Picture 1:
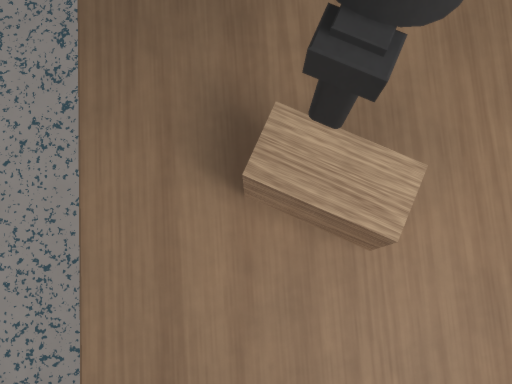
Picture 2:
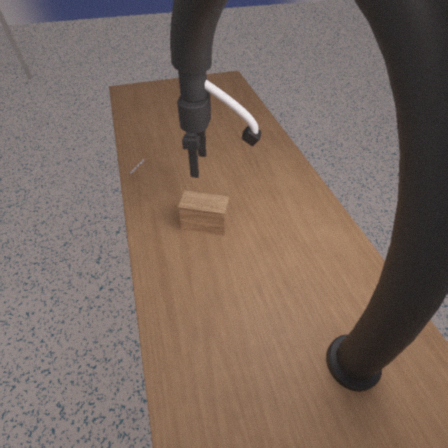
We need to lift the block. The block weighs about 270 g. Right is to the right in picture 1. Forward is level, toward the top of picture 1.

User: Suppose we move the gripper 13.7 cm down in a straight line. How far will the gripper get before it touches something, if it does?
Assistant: About 6.6 cm
